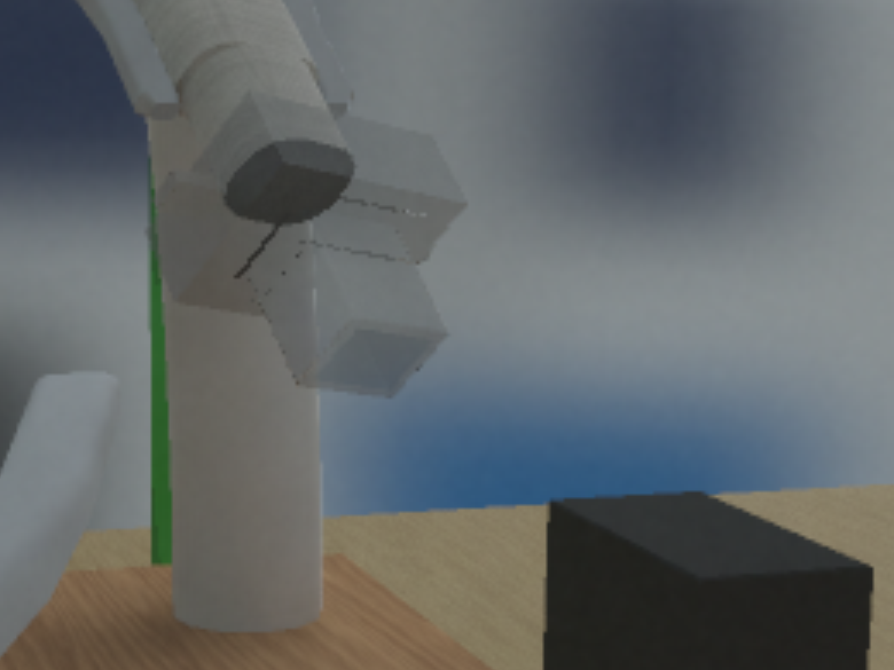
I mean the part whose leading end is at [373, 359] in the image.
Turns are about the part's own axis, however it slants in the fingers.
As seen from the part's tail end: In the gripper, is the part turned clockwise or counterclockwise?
Counterclockwise
